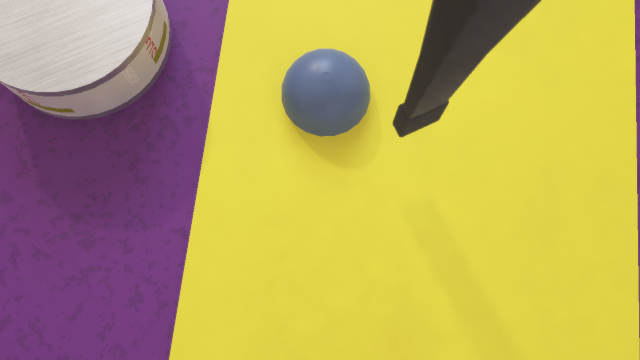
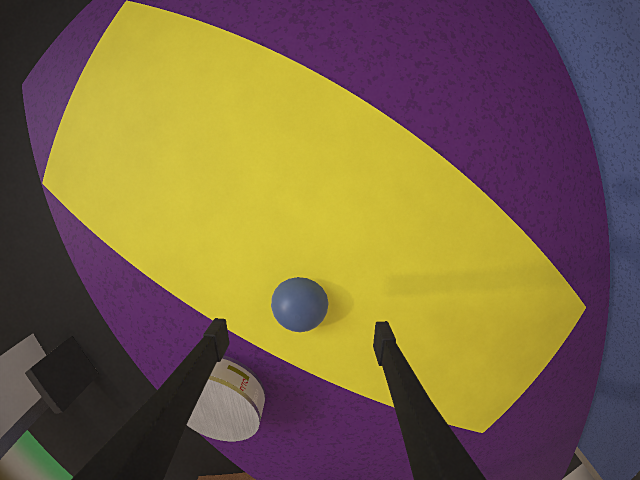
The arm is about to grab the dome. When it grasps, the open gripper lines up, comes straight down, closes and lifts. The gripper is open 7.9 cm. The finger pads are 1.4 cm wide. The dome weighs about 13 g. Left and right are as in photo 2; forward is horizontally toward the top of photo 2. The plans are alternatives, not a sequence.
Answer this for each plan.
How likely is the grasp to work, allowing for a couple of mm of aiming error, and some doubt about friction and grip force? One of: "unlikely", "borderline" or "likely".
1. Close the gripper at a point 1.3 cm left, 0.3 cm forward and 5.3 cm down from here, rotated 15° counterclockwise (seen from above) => unlikely
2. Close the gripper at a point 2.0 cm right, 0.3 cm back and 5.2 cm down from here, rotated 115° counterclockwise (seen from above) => unlikely
